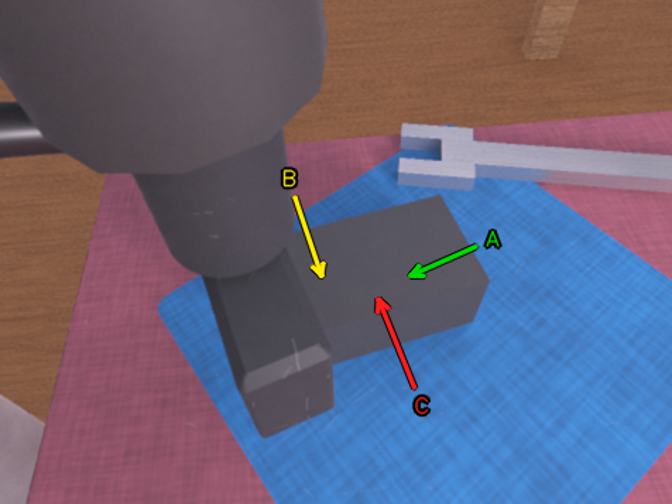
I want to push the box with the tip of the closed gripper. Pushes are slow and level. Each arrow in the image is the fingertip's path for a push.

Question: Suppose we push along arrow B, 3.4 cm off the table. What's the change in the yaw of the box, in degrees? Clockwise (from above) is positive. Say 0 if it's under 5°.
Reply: -26
